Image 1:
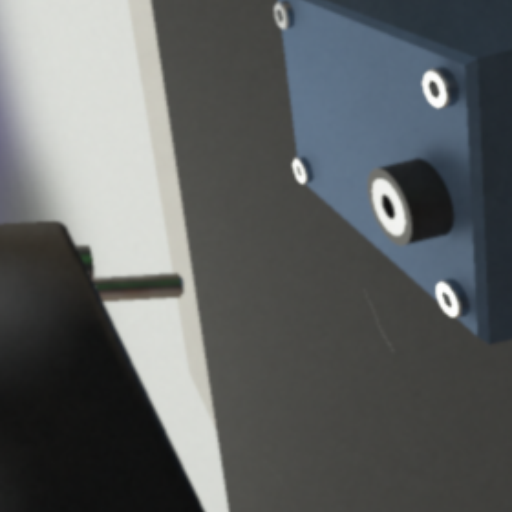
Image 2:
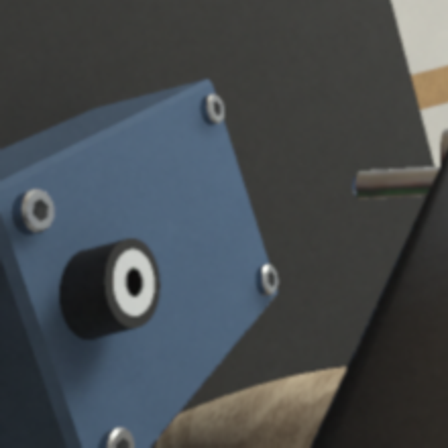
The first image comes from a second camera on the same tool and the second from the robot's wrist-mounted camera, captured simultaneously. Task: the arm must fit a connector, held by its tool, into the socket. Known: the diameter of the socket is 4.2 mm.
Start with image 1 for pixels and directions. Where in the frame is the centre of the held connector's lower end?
[181, 285]
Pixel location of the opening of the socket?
[388, 206]
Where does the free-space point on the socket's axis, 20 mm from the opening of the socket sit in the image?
[265, 236]
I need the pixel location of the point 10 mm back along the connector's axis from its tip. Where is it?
[121, 288]
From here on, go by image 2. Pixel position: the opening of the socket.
[134, 282]
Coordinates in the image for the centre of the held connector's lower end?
[355, 185]
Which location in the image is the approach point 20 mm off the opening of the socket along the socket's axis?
[268, 247]
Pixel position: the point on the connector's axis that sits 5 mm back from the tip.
[390, 183]
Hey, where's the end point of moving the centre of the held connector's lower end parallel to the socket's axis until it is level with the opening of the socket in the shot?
[124, 246]
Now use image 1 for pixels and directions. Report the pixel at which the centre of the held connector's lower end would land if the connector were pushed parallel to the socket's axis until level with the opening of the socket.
[389, 234]
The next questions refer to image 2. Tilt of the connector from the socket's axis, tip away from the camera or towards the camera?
towards
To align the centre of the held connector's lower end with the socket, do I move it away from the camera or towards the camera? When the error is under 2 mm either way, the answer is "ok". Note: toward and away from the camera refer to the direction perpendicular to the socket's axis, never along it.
ok
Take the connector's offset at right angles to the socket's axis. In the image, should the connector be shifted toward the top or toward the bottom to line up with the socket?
Toward the bottom
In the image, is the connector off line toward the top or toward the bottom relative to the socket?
Toward the top
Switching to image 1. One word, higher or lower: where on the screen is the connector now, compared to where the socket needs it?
lower
